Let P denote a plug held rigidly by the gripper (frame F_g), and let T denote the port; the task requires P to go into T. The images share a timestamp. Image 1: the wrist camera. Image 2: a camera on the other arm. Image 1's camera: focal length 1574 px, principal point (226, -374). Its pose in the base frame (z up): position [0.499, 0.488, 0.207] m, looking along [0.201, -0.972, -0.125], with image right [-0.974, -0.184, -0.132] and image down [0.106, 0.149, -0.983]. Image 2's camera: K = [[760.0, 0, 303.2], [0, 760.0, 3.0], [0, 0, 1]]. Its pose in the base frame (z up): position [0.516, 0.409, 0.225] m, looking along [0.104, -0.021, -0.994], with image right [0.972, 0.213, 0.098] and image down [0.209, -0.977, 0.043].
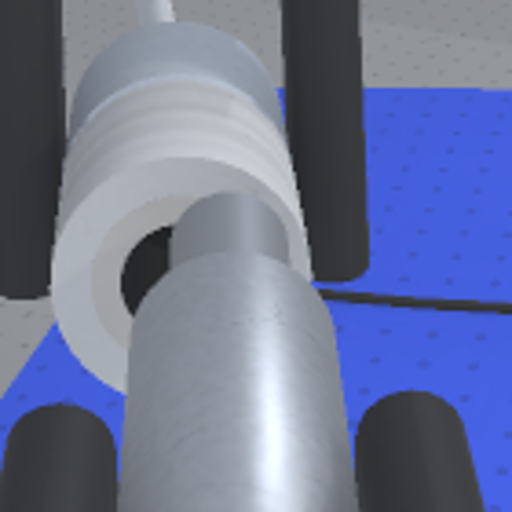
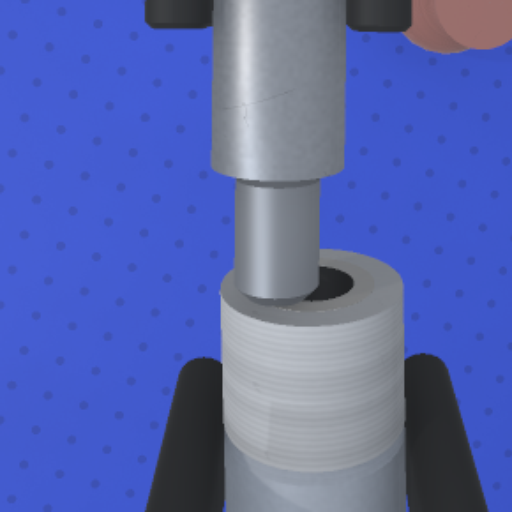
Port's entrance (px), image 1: (181, 281)
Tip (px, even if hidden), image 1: (229, 237)
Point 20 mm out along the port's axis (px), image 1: (186, 440)
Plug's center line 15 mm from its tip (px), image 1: (232, 355)
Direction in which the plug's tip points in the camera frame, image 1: [-0.02, -0.16, 0.99]
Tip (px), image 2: (276, 294)
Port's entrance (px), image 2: (311, 282)
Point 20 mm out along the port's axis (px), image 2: (308, 107)
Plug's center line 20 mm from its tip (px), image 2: (278, 109)
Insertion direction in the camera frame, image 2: [0.02, 1.00, 0.06]
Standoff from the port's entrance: 0 mm
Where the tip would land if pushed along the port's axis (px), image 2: (276, 297)
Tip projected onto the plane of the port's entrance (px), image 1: (228, 235)

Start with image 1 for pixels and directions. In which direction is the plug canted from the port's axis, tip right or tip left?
Right

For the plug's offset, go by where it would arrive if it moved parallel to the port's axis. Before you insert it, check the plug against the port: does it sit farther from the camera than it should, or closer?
Closer

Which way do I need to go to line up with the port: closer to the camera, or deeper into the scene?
Deeper into the scene.

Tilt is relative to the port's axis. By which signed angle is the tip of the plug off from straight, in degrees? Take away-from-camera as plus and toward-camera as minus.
-3°

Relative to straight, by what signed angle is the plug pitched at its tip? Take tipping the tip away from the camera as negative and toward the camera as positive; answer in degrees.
+3°

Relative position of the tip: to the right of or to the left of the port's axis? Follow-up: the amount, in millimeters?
4 mm right

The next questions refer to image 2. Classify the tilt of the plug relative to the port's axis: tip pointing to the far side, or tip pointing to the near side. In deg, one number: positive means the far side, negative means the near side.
-3

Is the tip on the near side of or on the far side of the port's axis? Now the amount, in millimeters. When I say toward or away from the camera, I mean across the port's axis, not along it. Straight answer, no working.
4 mm to the near side

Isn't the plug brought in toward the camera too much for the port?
Yes
